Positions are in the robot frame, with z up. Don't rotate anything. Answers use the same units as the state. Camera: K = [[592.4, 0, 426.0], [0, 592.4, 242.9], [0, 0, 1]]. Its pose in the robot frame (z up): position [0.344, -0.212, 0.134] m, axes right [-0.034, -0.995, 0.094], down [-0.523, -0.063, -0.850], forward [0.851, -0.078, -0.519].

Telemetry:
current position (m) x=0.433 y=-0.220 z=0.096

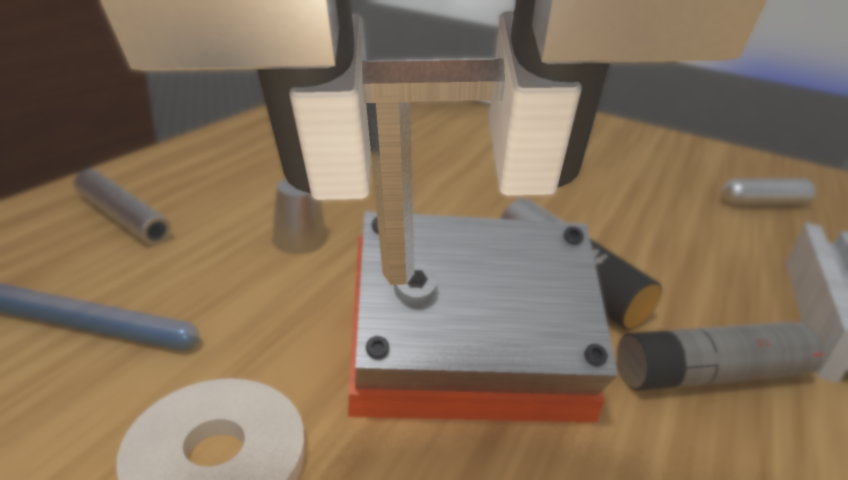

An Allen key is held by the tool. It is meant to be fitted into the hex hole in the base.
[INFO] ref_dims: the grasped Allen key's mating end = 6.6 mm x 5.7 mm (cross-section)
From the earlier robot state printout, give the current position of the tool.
x=0.433 y=-0.220 z=0.096
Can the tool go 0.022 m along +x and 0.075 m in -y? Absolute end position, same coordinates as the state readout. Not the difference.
x=0.455 y=-0.295 z=0.096
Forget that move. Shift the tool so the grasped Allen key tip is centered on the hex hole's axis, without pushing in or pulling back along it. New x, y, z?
x=0.453 y=-0.227 z=0.105
